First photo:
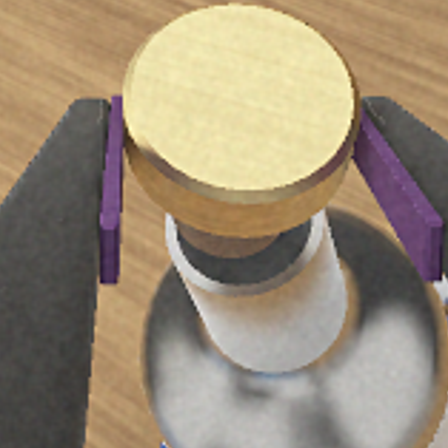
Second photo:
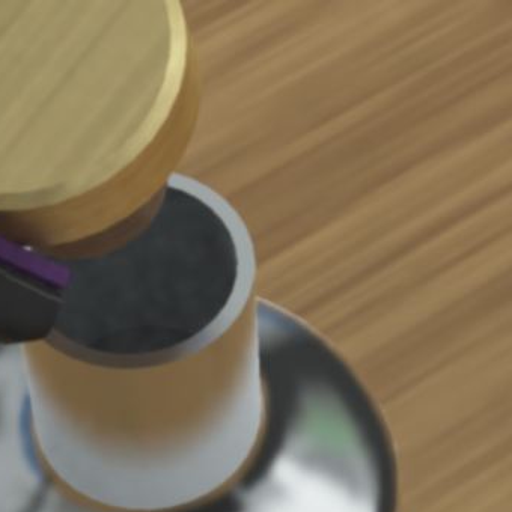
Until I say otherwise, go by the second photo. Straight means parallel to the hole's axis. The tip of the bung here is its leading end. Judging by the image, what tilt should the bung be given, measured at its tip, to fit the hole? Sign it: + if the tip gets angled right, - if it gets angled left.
-8°
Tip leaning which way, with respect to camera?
Away from the camera.
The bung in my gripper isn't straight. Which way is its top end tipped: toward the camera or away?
Toward the camera.
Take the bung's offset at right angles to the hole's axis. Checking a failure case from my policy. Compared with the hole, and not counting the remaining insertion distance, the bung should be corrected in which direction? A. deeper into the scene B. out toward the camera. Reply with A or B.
B
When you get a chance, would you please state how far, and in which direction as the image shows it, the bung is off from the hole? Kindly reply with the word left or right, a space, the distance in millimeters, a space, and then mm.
left 3.5 mm
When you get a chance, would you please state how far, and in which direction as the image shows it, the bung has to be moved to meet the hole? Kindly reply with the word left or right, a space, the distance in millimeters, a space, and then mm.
right 3.5 mm
